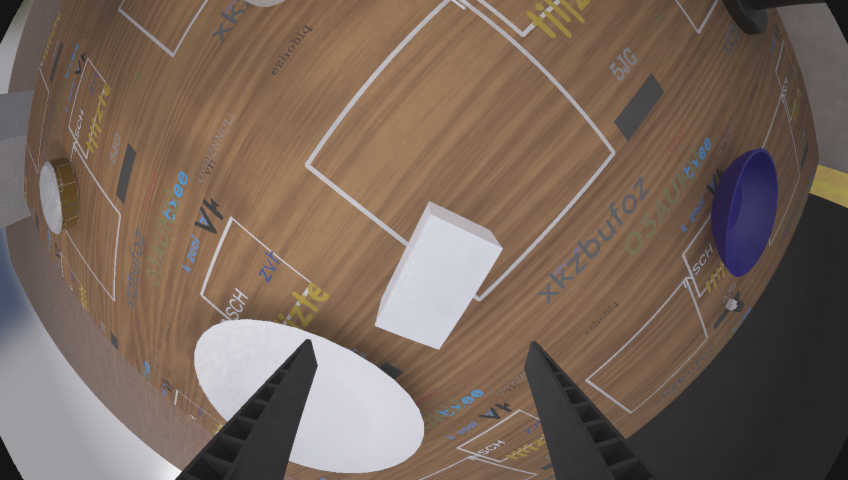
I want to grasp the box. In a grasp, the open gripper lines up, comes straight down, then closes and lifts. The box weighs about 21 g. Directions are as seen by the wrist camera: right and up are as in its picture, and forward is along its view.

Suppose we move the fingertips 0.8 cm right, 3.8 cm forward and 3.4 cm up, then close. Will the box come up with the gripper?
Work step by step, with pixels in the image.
Open fingertips: [348, 272] and [521, 273]
Their height above the table: 1.7 cm
Way in: clear.
The fingers overlap it by 1.3 cm from their tips.
Width at the pads: 4.8 cm
Once gripped, the pads press on it about 10° from head-on.
Weight: about 21 g
Center of mass: [434, 277], 0.3 cm horizontally from the middle of where it's gripped
The pads can hold that.
Answer: Yes.

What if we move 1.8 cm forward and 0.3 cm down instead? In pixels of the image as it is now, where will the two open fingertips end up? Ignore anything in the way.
[326, 346] and [515, 348]

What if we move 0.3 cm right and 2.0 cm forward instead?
[332, 339] and [519, 340]

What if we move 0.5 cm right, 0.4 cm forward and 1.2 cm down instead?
[330, 374] and [531, 373]

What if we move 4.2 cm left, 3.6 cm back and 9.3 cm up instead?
[191, 135] and [441, 111]

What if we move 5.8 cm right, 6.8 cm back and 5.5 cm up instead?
[463, 222] and [743, 233]

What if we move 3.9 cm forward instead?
[337, 328] and [505, 330]

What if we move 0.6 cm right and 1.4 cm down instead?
[329, 380] and [536, 379]
